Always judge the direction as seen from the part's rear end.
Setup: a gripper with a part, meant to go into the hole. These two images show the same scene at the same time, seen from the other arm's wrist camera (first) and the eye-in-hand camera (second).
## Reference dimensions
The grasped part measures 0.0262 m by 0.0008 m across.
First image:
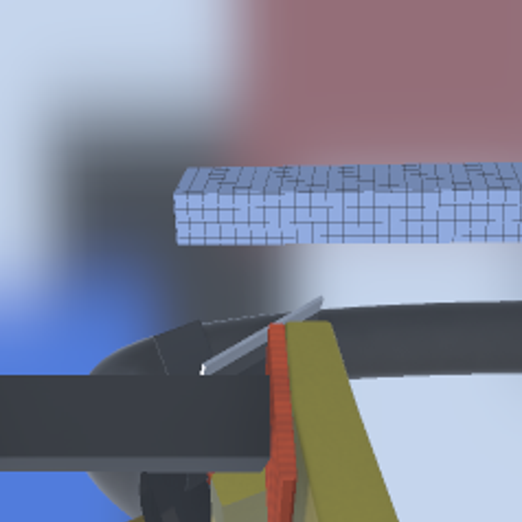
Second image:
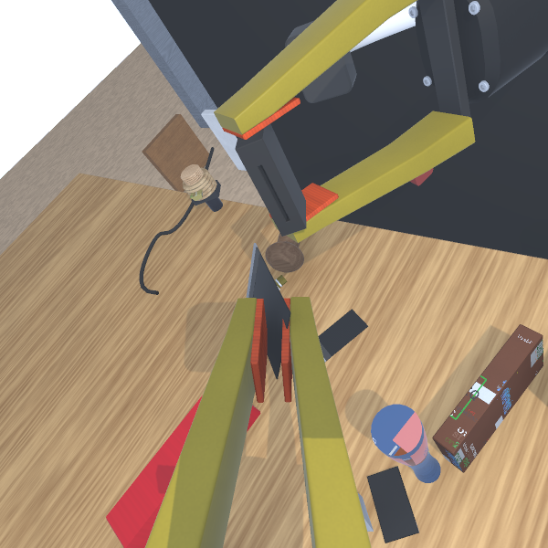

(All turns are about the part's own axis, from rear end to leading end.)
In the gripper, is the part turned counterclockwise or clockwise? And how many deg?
12° clockwise
